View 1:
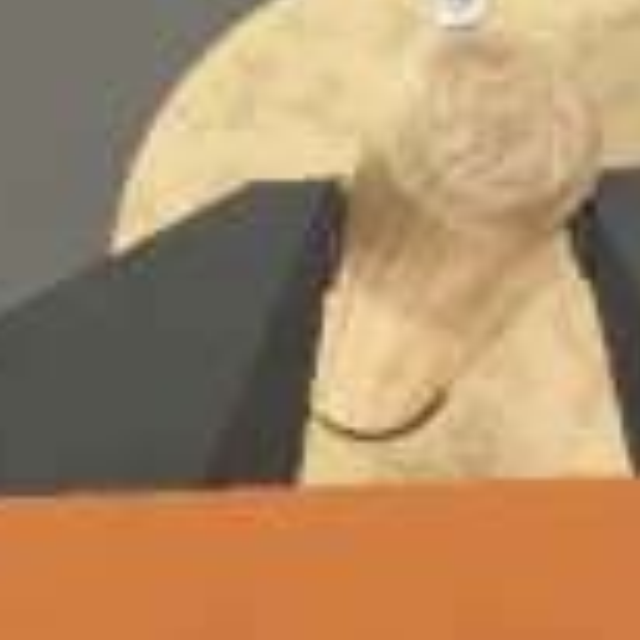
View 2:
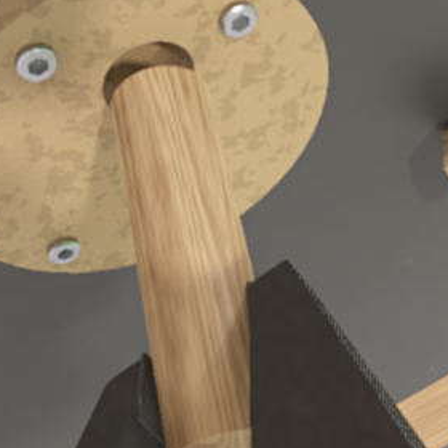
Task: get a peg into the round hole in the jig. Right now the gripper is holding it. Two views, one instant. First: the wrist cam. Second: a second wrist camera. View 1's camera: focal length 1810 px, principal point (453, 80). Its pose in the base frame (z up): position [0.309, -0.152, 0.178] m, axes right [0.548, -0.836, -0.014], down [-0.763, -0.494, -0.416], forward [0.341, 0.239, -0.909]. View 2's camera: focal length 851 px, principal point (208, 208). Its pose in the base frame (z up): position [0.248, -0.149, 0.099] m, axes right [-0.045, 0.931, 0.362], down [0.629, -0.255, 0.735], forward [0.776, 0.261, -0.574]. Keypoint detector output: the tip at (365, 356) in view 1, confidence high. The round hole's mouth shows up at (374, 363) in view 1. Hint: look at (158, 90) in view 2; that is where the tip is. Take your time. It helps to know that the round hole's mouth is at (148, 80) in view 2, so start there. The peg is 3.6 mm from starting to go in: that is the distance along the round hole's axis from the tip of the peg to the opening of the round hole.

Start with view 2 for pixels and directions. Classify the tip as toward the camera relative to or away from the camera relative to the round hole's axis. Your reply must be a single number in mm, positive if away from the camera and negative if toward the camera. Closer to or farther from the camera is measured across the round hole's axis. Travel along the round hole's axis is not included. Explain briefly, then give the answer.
View 2: tip at (158, 90), round hole at (148, 80)
View 1: tip at (365, 356), round hole at (374, 363)
Let g be the gap along the axis, d the offset away from view 2's camera, and s the offset to the right in view 2
s ≈ 0.6 mm
In view 2 it looks 2.2 mm out along the axis: 0.71 g + 0.7 d = 2.2
In view 1 it looks 0.8 mm out along the axis: 0.28 g + 0.86 d + 0.42 s = 0.8
Solving: g = 3.6 mm, d = -0.5 mm
Answer: -0.5
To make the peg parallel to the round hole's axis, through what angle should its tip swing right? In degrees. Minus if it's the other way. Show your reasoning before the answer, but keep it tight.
Tip at (158, 90)
50 mm back along its center line: (216, 376)
If it were straight, that would be at (285, 343)
The difference has a component of 77.3 px left
At about 7.63 px/mm, that's 77.3 / 7.63 = 10.1 mm
Its back end leans asin(10.1 / 50) = 12° that way, so its tip points right
Answer: -12
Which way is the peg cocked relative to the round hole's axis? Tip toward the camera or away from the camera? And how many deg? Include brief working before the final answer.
If it were straight, the peg would be seen about 47° from end-on
It's seen about 50° from end-on
Its back end leans 50 - 47 = 3° away from the camera, so its tip points toward the camera
Answer: Toward, 3 deg
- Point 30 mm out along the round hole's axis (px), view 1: (355, 267)
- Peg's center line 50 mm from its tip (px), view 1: (464, 181)
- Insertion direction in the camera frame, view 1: [0.01, 0.42, 0.91]
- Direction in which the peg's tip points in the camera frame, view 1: [-0.19, 0.40, 0.90]
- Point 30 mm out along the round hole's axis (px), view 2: (215, 213)
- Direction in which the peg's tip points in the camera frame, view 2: [-0.18, -0.83, 0.53]
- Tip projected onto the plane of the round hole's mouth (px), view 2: (151, 76)
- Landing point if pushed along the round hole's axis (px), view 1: (367, 366)
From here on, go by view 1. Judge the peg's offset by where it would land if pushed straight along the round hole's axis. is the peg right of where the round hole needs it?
no
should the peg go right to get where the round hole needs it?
yes
